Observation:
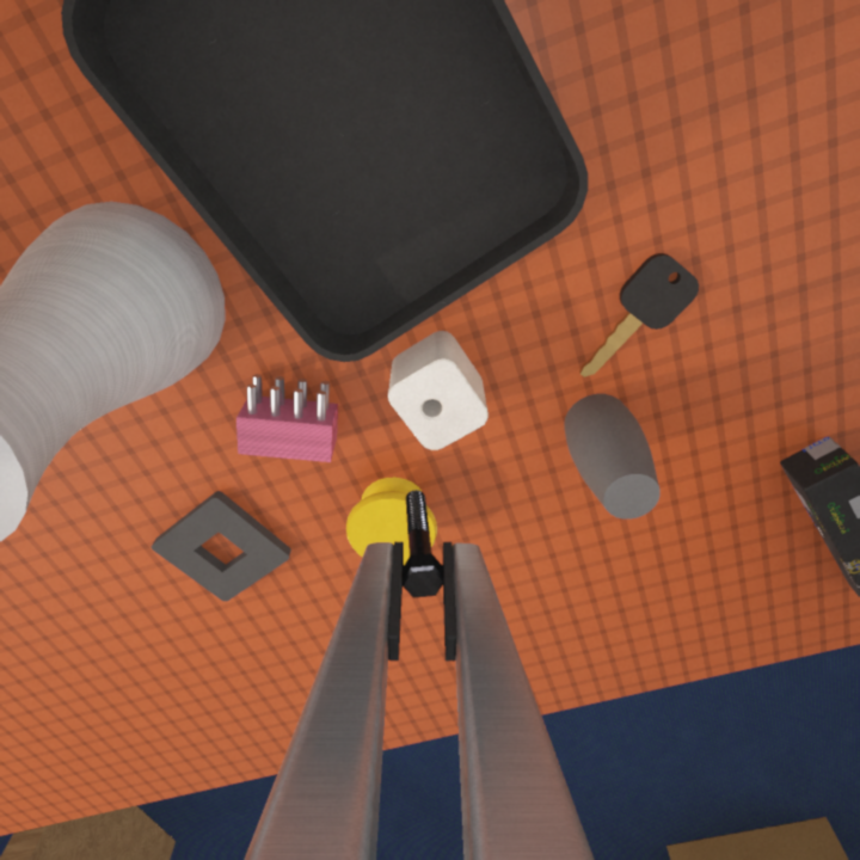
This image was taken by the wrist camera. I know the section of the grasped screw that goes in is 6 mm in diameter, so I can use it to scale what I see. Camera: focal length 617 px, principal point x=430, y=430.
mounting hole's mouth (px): x=432, y=409
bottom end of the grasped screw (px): x=415, y=498
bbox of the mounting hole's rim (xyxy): [422, 400, 442, 418]
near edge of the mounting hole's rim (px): x=432, y=400
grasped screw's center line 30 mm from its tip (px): x=421, y=567
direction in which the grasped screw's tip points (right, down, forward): [-0.07, -0.47, 0.88]
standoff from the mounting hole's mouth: 34.9 mm

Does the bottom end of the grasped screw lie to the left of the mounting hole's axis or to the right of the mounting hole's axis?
left

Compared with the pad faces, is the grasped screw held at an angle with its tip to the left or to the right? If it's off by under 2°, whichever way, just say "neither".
left

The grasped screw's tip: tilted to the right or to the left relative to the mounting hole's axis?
left

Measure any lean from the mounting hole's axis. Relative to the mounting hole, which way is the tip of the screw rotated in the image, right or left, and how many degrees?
Left, 4 degrees

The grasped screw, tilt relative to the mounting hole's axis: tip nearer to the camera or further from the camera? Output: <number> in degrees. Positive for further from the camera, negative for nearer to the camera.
3

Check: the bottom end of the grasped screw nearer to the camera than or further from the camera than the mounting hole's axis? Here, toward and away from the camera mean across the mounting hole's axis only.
further
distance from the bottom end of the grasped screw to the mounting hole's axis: 11.3 mm
